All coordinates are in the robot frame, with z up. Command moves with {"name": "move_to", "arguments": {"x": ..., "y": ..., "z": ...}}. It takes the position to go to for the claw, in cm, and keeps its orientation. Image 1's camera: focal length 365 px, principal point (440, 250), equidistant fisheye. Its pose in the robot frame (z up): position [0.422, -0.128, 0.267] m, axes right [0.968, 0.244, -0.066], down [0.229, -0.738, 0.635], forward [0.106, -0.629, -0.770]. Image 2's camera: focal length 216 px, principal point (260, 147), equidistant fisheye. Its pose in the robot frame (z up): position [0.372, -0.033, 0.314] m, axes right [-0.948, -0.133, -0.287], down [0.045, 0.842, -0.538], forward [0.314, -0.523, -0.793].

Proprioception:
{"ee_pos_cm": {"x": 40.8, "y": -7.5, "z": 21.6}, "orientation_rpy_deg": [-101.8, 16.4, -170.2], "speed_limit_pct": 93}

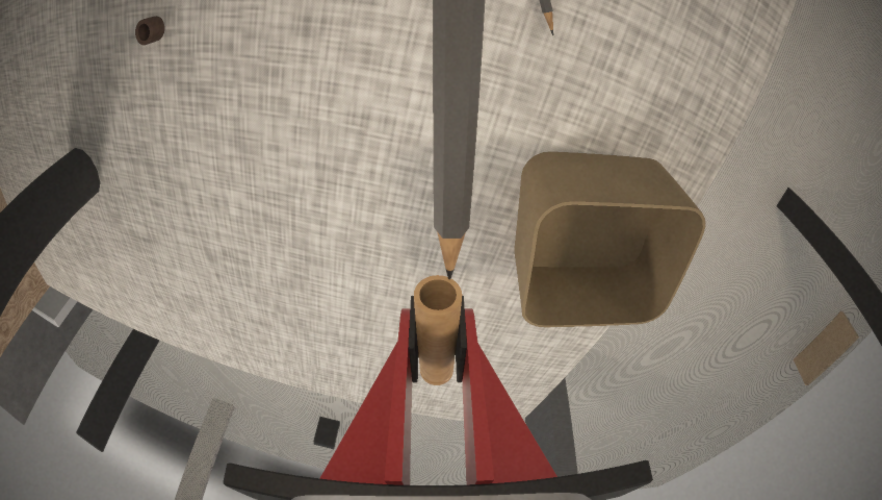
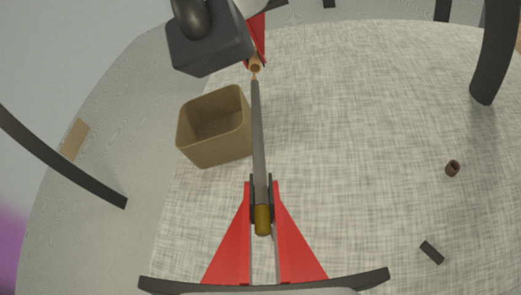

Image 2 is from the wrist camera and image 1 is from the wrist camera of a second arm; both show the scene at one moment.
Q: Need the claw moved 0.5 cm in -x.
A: {"name": "move_to", "arguments": {"x": 40.3, "y": -7.5, "z": 21.6}}

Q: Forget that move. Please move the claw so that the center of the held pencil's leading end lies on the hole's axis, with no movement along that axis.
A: {"name": "move_to", "arguments": {"x": 40.6, "y": -7.6, "z": 22.1}}

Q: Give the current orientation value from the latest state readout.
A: [-101.8, 16.4, -170.2]
